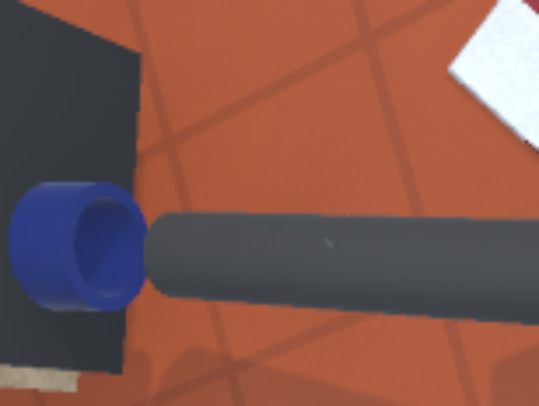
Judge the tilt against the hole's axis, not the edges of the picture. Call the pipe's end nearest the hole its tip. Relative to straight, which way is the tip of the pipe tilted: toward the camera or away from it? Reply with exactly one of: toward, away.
away
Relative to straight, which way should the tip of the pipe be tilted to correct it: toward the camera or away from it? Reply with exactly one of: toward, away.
toward
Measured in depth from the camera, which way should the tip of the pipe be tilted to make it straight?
Toward the camera
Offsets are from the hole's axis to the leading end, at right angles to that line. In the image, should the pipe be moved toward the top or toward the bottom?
Top
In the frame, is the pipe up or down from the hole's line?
It's down from the line in the frame.
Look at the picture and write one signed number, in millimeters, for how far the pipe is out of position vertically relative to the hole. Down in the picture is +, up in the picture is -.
+1 mm
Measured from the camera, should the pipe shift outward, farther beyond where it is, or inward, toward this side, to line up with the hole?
Inward
